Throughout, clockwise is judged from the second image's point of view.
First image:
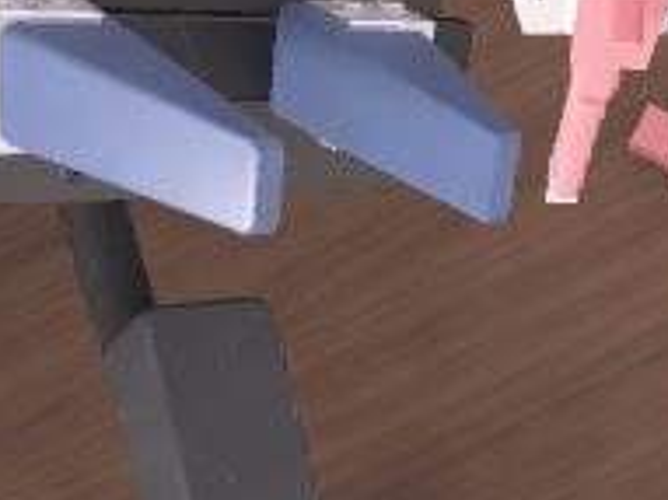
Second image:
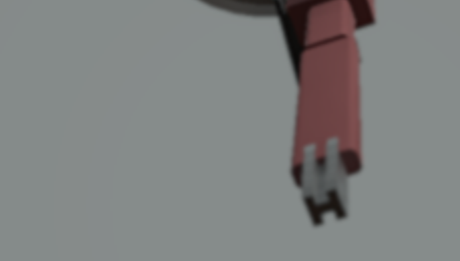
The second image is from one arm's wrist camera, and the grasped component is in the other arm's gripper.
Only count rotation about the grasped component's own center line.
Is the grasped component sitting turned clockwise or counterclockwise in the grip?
Counterclockwise
